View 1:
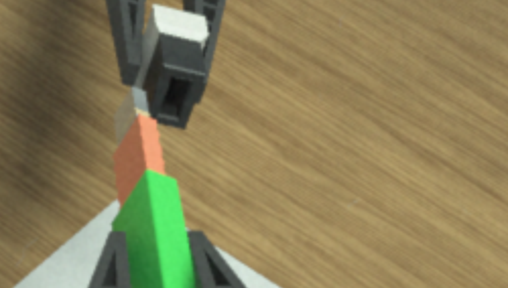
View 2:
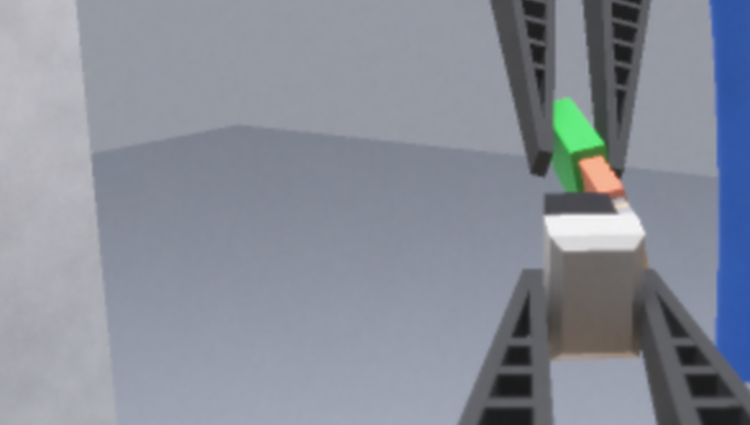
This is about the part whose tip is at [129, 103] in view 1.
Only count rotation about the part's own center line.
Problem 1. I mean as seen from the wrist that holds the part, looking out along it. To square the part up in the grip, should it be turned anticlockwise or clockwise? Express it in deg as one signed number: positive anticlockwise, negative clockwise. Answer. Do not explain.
27
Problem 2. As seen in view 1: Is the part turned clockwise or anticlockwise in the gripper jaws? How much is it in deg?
Clockwise, 27 degrees
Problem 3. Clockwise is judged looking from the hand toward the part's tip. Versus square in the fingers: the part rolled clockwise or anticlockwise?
Clockwise
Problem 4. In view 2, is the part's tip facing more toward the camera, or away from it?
Toward
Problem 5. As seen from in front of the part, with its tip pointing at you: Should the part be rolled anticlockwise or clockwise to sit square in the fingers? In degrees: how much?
Clockwise, 27 degrees
